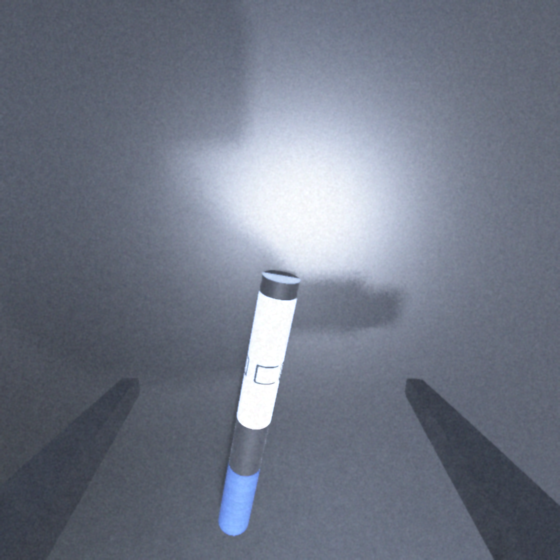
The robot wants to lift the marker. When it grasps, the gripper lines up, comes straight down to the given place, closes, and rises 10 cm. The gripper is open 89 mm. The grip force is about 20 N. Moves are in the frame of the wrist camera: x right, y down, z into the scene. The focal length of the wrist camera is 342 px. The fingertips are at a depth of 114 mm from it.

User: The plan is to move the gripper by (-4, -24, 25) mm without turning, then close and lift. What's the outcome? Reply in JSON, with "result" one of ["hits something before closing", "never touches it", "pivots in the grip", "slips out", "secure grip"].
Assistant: {"result": "slips out"}
